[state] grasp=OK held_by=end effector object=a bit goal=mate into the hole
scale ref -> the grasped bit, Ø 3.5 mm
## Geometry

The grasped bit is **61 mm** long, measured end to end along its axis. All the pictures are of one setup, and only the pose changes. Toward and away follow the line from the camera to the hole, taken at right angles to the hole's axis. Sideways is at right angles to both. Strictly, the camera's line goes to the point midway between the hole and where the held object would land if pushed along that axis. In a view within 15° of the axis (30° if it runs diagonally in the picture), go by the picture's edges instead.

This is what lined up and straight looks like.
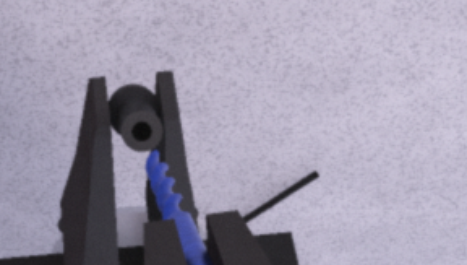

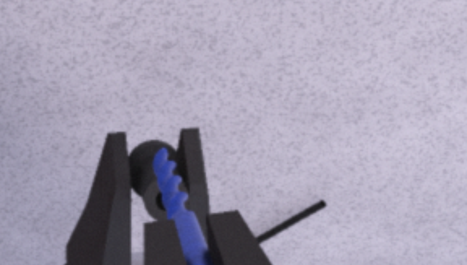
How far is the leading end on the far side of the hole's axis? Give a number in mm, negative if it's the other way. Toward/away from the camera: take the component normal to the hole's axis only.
-8.3
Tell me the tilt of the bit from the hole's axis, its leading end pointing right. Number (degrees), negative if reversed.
1
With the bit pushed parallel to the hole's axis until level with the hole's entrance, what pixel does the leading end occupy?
[158, 149]

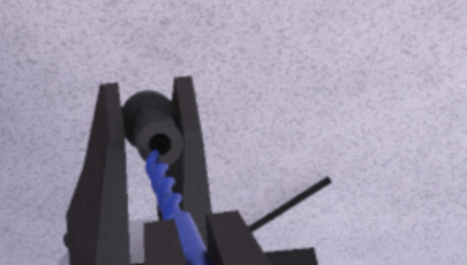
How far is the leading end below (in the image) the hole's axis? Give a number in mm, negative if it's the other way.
1.5
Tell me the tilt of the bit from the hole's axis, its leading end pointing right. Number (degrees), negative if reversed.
0
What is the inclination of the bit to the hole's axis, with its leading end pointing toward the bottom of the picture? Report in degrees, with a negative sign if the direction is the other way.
0
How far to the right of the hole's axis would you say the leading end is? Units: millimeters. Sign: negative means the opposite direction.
-1.5
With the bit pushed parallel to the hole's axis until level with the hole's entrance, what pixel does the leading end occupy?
[150, 153]

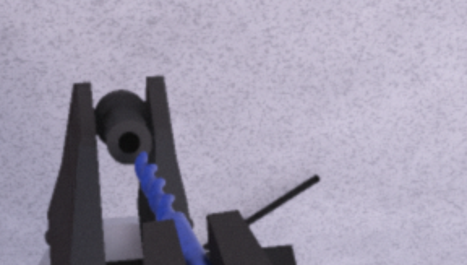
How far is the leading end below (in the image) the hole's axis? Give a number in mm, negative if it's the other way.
1.3
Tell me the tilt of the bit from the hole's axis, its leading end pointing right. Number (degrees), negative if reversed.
-2
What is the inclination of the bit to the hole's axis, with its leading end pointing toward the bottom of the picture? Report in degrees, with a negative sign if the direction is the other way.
0
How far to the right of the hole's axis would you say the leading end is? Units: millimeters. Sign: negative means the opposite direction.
1.5
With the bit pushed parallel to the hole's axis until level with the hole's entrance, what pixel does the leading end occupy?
[138, 150]

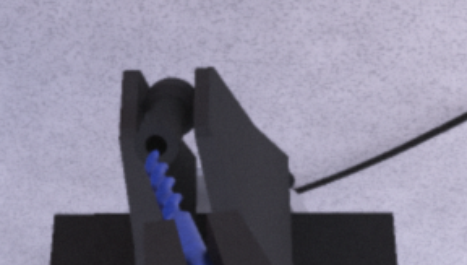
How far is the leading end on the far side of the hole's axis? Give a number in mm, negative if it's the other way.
-0.8
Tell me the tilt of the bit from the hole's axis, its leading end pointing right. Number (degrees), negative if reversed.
-10
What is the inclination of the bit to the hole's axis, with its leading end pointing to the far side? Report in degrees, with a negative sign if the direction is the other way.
13
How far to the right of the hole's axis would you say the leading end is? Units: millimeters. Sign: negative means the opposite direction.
0.6
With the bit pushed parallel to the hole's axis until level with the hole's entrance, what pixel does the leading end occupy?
[161, 142]
